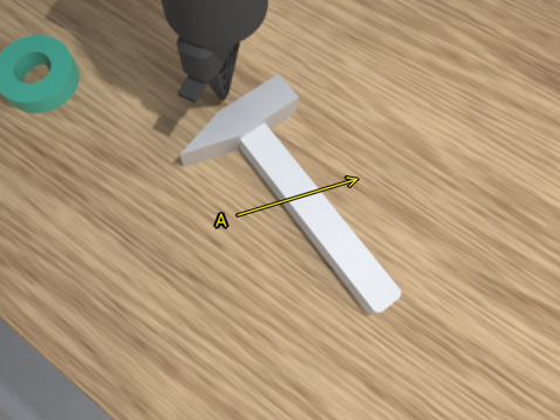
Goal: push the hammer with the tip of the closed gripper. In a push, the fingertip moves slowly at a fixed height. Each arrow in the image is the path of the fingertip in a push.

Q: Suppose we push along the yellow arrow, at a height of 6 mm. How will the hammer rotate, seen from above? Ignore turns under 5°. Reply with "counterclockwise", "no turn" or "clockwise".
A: counterclockwise
